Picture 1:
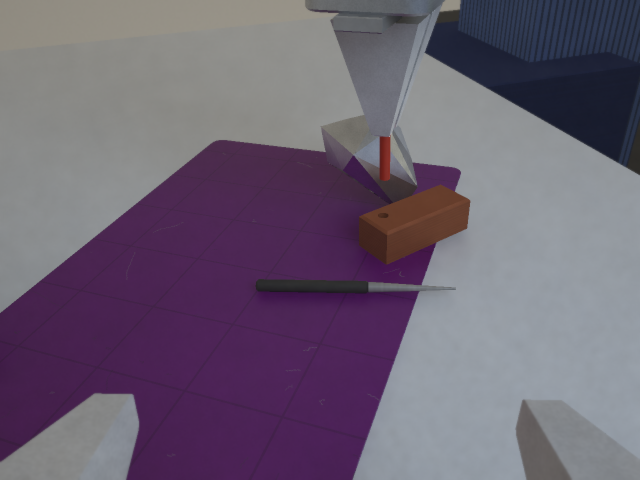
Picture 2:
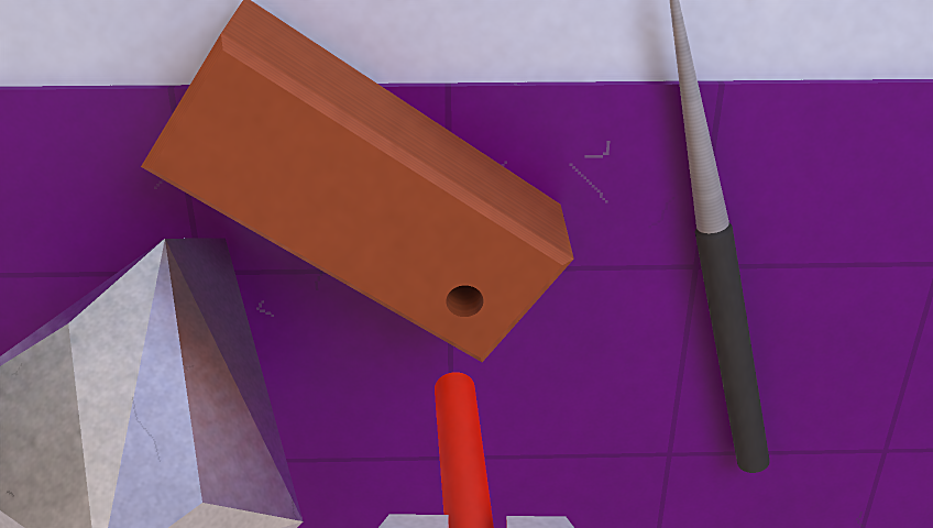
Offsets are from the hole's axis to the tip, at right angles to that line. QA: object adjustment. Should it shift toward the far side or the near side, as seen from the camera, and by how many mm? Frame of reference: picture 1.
Near side, 2.0 mm

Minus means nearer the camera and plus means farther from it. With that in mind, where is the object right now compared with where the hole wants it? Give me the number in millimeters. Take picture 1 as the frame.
+2.0 mm

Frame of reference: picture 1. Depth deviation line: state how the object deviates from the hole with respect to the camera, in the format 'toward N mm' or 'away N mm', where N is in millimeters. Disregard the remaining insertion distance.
away 2.0 mm

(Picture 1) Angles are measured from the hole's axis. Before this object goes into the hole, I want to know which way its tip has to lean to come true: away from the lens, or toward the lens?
Toward the lens

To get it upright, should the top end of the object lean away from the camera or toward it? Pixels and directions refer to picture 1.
away
